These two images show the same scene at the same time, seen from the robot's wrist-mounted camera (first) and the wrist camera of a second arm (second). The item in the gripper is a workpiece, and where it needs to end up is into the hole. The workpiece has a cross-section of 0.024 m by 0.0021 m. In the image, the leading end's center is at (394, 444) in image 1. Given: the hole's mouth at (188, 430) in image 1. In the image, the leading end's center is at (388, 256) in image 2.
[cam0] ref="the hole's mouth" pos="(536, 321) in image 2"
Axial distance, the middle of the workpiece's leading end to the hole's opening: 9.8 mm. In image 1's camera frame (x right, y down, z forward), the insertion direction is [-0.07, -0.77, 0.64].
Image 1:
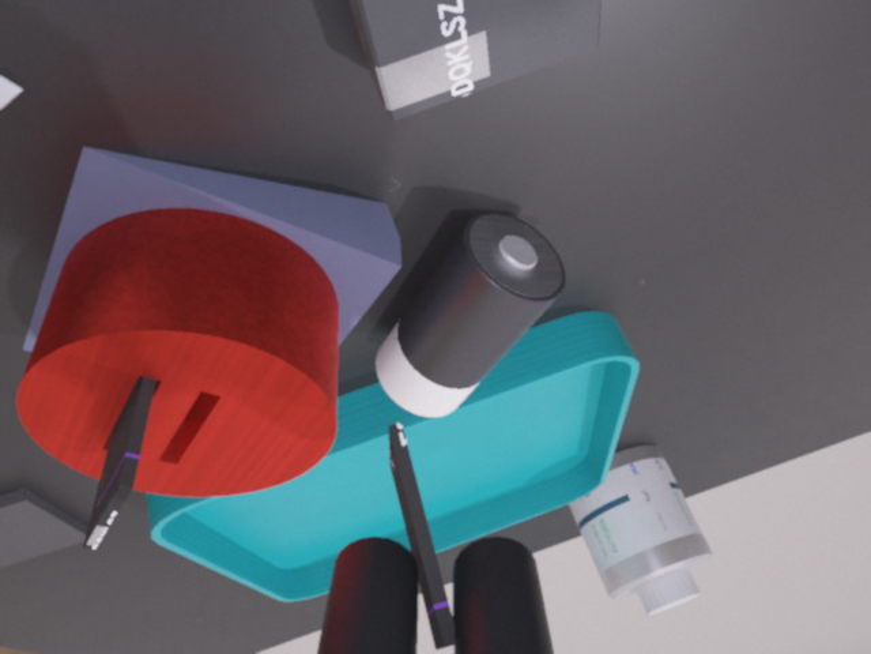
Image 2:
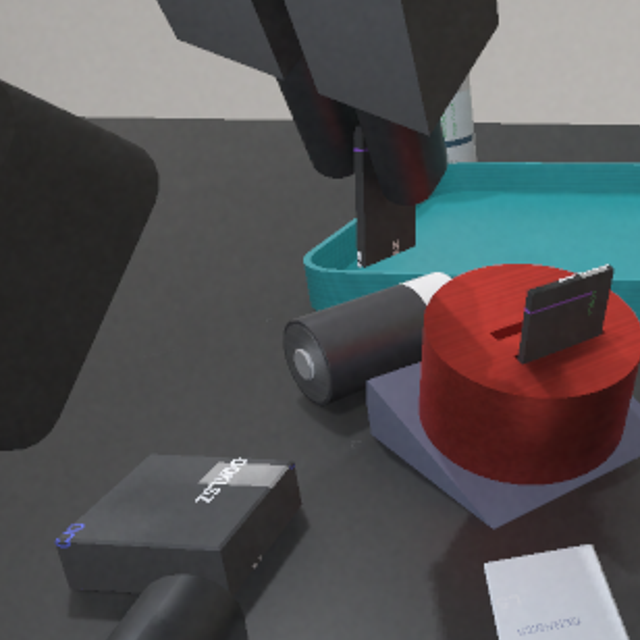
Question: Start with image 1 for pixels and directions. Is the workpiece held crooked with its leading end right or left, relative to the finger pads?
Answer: left
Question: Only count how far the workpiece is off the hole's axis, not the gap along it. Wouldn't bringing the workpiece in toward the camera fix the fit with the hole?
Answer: No
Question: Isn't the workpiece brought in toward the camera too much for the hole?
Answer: Yes
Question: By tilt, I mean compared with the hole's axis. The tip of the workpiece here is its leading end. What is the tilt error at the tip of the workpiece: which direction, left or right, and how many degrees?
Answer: Left, 14°
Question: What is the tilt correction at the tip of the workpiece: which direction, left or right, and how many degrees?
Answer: Right, 14°
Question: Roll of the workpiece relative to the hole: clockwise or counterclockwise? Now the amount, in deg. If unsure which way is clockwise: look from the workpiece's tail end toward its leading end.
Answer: counterclockwise, 31°
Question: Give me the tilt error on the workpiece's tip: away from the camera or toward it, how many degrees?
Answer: Toward the camera, 13°
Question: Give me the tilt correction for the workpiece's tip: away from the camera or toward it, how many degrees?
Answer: Away from the camera, 13°
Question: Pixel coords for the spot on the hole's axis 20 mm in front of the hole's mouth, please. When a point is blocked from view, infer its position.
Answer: (170, 535)
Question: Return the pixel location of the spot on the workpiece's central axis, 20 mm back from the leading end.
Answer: (425, 566)
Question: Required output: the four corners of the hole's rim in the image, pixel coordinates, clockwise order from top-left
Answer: (200, 391), (221, 396), (177, 464), (157, 460)
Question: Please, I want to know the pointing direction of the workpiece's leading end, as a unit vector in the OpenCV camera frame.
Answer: [-0.26, -0.88, 0.39]
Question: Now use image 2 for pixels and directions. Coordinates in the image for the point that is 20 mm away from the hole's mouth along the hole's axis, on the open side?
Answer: (546, 253)
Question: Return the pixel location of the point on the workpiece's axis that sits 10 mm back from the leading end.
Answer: (387, 215)
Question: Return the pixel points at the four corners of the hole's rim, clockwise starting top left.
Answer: (489, 332), (572, 304), (581, 311), (497, 340)
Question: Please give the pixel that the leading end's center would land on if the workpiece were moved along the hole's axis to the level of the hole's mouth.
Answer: (387, 289)
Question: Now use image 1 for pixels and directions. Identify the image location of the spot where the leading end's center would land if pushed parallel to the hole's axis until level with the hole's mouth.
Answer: (393, 396)
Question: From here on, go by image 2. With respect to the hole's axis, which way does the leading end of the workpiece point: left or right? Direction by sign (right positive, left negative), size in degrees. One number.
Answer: 4
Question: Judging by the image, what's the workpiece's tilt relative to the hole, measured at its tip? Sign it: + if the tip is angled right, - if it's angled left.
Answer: 4°
